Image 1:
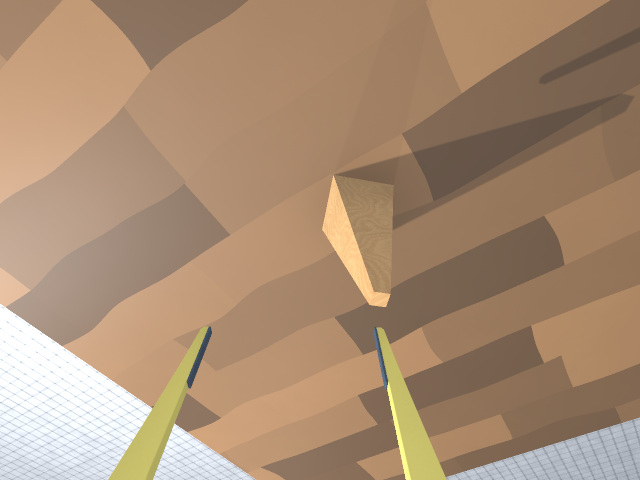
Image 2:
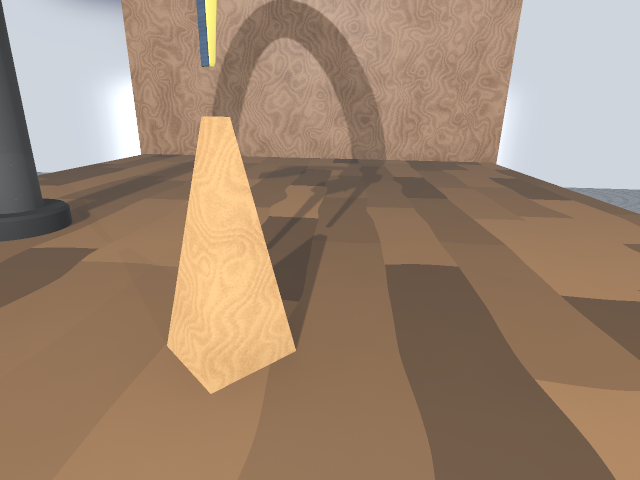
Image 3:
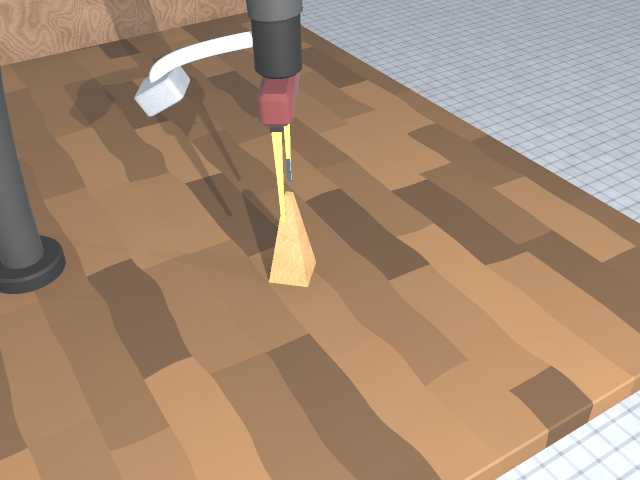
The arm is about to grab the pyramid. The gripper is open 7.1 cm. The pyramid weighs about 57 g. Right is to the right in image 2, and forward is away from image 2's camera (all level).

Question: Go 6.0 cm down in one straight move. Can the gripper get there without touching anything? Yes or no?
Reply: No
